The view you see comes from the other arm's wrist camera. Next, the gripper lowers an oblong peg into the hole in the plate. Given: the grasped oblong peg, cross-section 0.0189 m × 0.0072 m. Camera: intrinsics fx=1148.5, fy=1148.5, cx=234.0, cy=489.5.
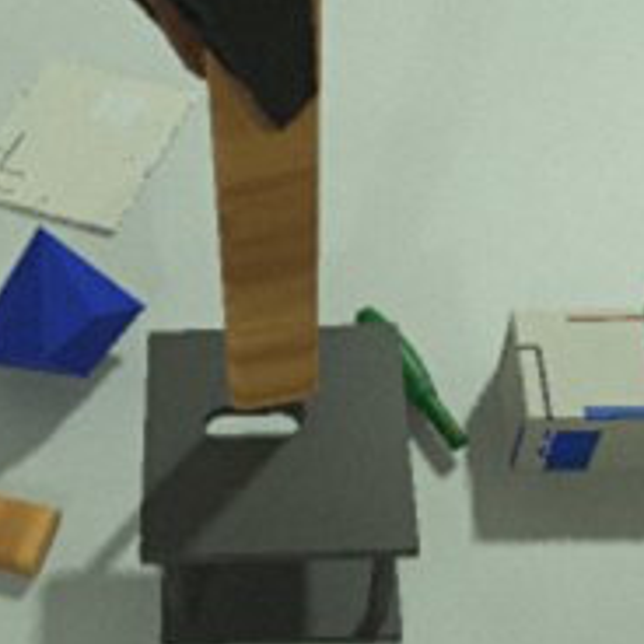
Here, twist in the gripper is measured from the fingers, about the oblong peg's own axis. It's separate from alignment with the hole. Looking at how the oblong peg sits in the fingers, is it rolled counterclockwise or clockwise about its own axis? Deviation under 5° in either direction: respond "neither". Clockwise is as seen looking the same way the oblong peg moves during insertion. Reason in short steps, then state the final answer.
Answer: Across its leading end, its midline runs from (230, 400) to (316, 383)
Square in the fingers, that would run from (239, 413) to (306, 371)
So it's rolled about 27° clockwise
=> clockwise
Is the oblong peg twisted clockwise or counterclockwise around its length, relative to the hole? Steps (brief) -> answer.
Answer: Across its leading end, its midline runs from (230, 400) to (316, 383)
Matched to the hole, that would run from (229, 393) to (318, 390)
So it's rolled about 13° counterclockwise
=> counterclockwise
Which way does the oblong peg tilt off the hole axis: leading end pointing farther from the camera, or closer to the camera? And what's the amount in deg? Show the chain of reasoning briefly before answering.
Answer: If it were straight, the oblong peg would be seen about 36° from end-on
It's seen about 45° from end-on
Its upper end leans 45 - 36 = 9° farther from the camera, so its leading end points closer to the camera
=> closer, 9°
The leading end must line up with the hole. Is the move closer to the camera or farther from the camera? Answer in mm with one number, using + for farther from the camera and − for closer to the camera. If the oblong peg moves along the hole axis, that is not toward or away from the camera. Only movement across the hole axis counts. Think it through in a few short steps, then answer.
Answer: Leading end at (273, 392), hole at (251, 421)
Gap along the axis ≈ 4.5 mm
Pushed straight in, it lands at (274, 404)
Its miss has a component of 16.1 px farther from the camera
Scale that way ≈ 3.87 px/mm
Offset = 16.1 / 3.87 = 4.2 mm
=> -4.2
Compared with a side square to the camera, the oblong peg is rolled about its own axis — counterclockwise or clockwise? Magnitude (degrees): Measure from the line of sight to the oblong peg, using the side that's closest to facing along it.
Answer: counterclockwise, 13°
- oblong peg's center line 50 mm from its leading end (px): (267, 190)
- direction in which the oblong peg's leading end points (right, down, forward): [0.05, 0.65, 0.76]
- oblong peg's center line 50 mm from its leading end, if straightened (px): (269, 221)
